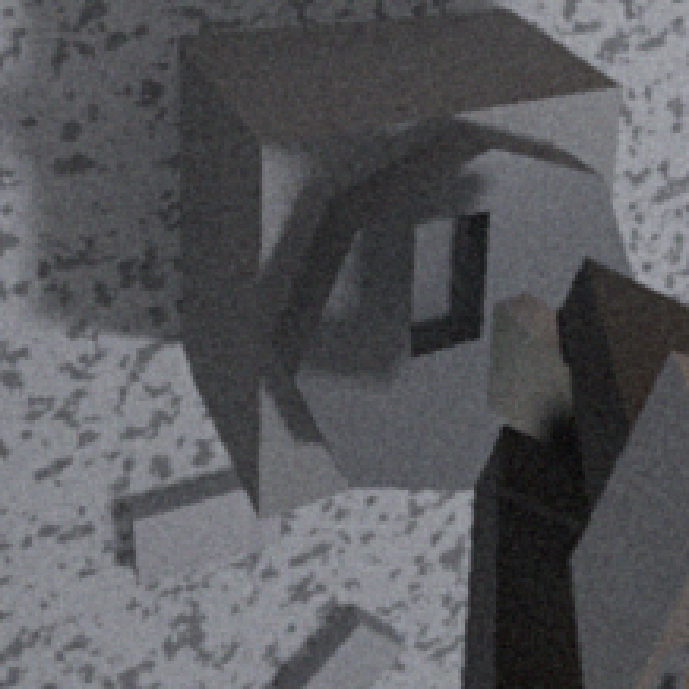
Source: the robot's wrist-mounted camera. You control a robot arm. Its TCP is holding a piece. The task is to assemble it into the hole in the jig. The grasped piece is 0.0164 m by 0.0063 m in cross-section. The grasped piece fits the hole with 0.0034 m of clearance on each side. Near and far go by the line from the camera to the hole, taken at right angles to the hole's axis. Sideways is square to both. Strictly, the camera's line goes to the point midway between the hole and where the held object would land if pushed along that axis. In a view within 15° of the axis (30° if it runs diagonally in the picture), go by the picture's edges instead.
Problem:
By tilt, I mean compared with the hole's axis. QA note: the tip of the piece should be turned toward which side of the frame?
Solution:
Right
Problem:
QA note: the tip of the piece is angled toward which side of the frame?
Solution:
Left
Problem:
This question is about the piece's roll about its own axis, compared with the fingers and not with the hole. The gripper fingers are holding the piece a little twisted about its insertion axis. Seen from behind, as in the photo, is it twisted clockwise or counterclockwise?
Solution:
Counterclockwise
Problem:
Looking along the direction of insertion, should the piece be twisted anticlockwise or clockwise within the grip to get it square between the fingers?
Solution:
clockwise
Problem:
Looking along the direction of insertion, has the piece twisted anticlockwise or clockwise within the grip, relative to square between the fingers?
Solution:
anticlockwise
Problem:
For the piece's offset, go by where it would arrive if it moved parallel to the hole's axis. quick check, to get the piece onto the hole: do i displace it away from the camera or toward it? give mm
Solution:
toward the camera, 3 mm
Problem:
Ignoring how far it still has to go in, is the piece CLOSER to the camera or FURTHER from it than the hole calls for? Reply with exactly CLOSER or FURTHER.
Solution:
FURTHER
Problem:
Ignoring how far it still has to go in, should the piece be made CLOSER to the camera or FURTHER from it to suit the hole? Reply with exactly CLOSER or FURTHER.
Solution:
CLOSER
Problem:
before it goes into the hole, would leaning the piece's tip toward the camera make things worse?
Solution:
yes
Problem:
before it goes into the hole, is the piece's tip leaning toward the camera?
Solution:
yes
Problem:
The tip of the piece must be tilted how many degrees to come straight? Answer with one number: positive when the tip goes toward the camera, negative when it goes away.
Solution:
-6°
